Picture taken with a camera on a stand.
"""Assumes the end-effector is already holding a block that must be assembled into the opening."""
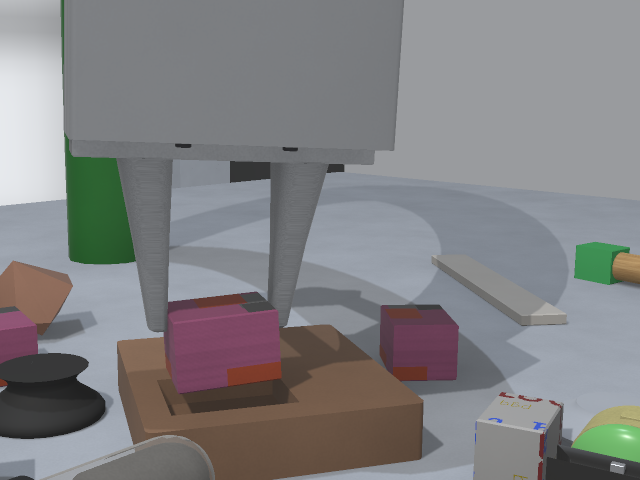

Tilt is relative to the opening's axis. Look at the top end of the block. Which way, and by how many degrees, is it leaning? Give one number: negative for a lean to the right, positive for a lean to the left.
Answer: +3°
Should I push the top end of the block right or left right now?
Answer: Right
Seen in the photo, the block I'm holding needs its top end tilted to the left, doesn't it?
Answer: No
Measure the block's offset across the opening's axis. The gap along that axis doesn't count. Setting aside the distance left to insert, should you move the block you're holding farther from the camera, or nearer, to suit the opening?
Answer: Nearer
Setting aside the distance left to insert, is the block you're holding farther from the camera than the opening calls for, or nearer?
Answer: Farther
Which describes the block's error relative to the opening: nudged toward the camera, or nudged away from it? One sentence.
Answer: It's nudged away from the camera.
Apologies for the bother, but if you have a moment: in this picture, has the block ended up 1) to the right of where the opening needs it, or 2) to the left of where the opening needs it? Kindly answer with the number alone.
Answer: 2
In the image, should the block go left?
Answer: No
